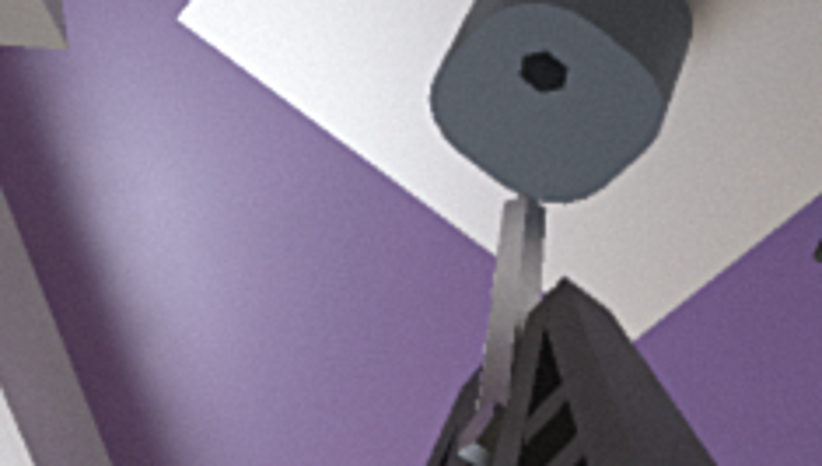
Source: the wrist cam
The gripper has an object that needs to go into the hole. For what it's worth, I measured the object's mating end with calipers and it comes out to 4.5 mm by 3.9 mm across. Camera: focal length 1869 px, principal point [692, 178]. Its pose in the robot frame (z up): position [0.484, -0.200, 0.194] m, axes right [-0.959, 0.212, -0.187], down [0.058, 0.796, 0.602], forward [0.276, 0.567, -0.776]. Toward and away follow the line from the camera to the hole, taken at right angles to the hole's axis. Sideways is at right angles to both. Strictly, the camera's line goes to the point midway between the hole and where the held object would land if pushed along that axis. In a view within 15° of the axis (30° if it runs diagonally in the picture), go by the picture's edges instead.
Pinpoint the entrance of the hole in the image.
[543, 72]

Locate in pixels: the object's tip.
[523, 214]

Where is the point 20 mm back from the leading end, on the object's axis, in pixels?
[514, 313]

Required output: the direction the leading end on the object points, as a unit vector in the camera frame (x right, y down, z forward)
[-0.04, -0.38, 0.92]

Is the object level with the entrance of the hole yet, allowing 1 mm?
No

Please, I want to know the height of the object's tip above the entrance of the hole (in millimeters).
18.9 mm

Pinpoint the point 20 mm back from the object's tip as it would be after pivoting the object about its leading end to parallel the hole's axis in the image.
[461, 364]

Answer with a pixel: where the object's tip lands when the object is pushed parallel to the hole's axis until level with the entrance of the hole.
[572, 96]

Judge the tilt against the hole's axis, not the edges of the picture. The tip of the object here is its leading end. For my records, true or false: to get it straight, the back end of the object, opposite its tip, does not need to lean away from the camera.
False

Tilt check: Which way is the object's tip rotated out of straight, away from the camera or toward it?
The tip is rotated 19.3° away from the camera.

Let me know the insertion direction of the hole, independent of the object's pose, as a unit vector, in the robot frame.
[0.00, 0.00, -1.00]

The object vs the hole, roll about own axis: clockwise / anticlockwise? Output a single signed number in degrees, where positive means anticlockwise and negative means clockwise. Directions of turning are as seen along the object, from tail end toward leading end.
0.0

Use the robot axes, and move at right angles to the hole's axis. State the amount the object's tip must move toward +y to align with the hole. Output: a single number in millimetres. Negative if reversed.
-3.1

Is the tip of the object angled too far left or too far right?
Too far left

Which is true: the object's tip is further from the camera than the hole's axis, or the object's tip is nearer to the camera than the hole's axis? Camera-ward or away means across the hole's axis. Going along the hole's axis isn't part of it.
Further

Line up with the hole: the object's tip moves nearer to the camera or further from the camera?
Nearer

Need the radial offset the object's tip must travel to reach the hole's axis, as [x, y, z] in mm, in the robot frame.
[2.2, -3.1, 0.0]
